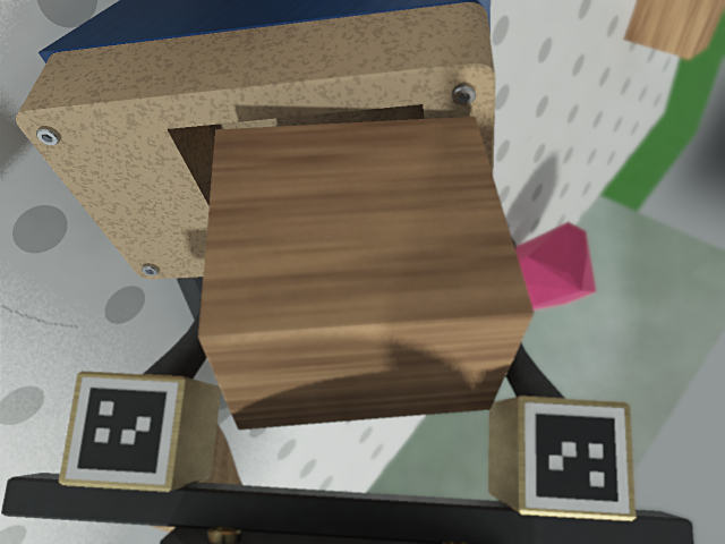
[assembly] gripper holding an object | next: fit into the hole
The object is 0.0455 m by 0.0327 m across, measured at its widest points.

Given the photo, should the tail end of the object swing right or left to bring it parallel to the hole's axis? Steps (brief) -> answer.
Leading end at (347, 186)
30 mm back along its center line: (360, 316)
If it were straight, that would be at (337, 317)
The difference has a component of 23.4 px right
At about 5.93 px/mm, that's 23.4 / 5.93 = 3.9 mm
Its tail end leans asin(3.9 / 30) = 7° that way, so its leading end points left
Answer: left

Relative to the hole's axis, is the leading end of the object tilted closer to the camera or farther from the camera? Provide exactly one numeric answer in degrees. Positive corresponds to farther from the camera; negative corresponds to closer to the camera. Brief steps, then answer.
If it were straight, the object would be seen about 47° from end-on
It's seen about 46° from end-on
Its tail end leans 47 - 46 = 1° closer to the camera, so its leading end points farther from the camera
Answer: 1

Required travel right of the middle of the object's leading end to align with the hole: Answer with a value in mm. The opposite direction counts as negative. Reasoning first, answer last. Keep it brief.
Leading end at (347, 186), hole at (312, 184)
Gap along the axis ≈ 4.8 mm
Pushed straight in, it lands at (349, 169)
Its miss has a component of 35.1 px right
Scale that way ≈ 4.88 px/mm
Offset = 35.1 / 4.88 = 7.2 mm
Answer: -7.2

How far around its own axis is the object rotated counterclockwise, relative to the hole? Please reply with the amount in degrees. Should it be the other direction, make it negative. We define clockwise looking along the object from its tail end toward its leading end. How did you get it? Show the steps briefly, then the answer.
Across its leading end, its midline runs from (231, 193) to (461, 180)
Matched to the hole, that would run from (236, 206) to (462, 166)
So it's rolled about 10° clockwise
Answer: -10

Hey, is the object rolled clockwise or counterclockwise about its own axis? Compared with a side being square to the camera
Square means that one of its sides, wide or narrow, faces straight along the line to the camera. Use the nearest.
clockwise

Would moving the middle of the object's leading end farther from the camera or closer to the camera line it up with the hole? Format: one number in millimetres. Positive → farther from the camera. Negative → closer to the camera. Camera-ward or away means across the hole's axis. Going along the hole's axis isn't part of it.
5.7
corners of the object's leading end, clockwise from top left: (215, 128), (474, 115), (450, 232), (243, 245)
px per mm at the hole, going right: 4.8
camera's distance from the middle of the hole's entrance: 12.7 cm
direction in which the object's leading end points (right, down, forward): [-0.09, -0.81, 0.58]
